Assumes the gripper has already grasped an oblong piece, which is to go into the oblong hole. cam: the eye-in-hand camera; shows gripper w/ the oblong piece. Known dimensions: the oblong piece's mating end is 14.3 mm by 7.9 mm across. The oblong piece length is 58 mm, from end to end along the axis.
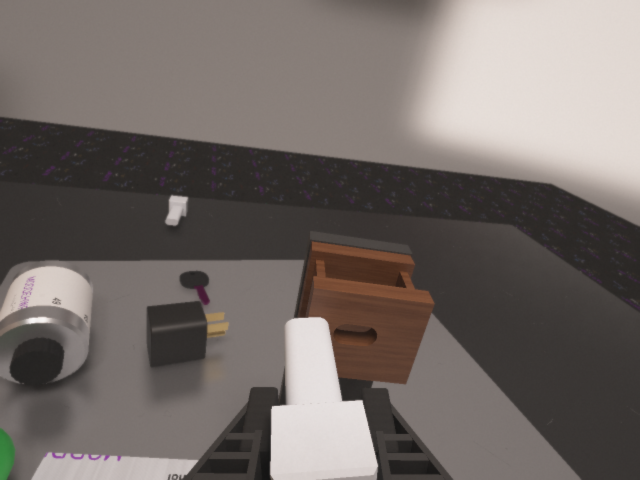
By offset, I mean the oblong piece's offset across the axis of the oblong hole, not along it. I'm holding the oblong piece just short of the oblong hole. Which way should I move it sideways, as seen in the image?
Right.
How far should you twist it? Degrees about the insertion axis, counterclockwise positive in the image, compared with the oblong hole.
-9.9
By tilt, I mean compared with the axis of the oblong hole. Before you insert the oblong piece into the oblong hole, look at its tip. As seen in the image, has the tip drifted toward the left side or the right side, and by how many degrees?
The left side, 2.9 degrees
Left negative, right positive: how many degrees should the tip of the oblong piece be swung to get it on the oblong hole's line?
2.9°
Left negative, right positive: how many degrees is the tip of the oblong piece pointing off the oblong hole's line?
-2.9°
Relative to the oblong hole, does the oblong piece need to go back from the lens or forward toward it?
Back from the lens, 5.3 mm.
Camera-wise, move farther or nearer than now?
Farther
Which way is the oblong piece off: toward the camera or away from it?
Toward the camera, 5.3 mm.
